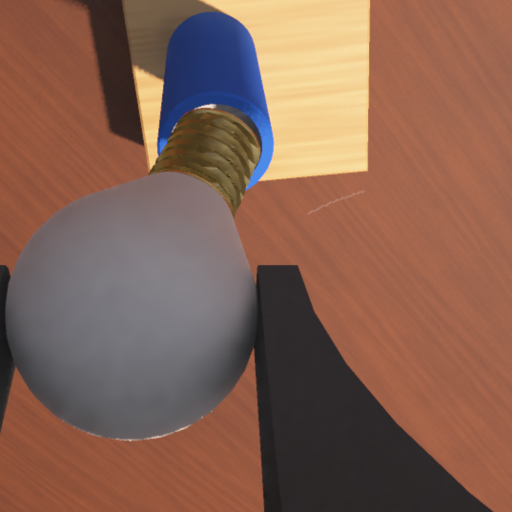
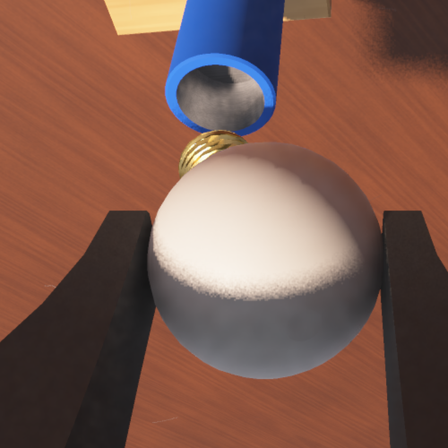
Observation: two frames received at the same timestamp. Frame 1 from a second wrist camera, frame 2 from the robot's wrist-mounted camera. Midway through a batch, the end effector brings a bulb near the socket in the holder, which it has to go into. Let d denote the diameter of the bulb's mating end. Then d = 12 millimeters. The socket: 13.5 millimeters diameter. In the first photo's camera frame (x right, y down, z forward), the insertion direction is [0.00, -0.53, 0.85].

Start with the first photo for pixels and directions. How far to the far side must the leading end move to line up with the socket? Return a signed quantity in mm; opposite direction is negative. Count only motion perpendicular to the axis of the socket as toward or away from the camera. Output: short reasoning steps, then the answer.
The first photo: leading end at (218, 140), socket at (215, 148)
The second photo: leading end at (216, 165), socket at (220, 99)
Let g be the gap along the axis, d the offset away from the first photo's camera, and s the offset to the right in the first photo
s ≈ 0.5 mm
In the first photo it looks -1.0 mm out along the axis: 0.42 g + 0.91 d - 0.01 s = -1.0
In the second photo it looks 9.7 mm out along the axis: 0.66 g - 0.71 d + 0.22 s = 9.7
Solving: g = 8.9 mm, d = -5.2 mm
Answer: 5.2

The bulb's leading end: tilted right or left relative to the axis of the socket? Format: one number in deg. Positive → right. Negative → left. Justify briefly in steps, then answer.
Leading end at (218, 140)
30 mm back along its center line: (125, 328)
If it were straight, that would be at (226, 270)
The difference has a component of 108.8 px left
At about 9.75 px/mm, that's 108.8 / 9.75 = 11.2 mm
Its back end leans asin(11.2 / 30) = 22° that way, so its leading end points right
Answer: 22

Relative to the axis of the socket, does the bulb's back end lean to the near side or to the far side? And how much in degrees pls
20 degrees to the far side
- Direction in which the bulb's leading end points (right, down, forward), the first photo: [0.35, -0.75, 0.56]
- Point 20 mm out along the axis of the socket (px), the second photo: (204, 198)
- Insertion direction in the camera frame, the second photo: [0.00, -0.74, 0.67]
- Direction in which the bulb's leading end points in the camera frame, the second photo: [-0.35, -0.42, 0.84]
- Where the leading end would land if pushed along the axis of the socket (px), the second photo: (223, 125)
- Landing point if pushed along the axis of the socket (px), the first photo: (217, 114)
